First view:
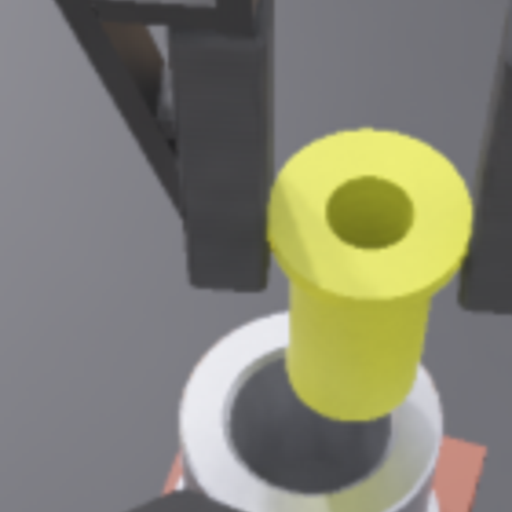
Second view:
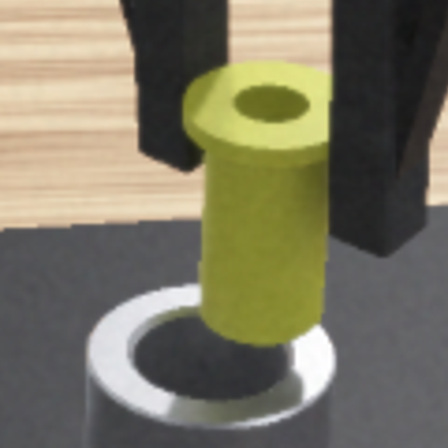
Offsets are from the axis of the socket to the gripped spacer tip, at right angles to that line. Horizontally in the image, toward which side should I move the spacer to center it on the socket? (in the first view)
The left.
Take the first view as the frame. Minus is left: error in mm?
3.6 mm
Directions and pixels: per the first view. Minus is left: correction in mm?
-3.6 mm
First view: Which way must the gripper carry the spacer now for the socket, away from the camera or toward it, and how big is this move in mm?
Toward the camera, 3.2 mm.
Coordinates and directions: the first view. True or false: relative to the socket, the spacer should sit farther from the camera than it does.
False
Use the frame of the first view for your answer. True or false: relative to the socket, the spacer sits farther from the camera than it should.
True
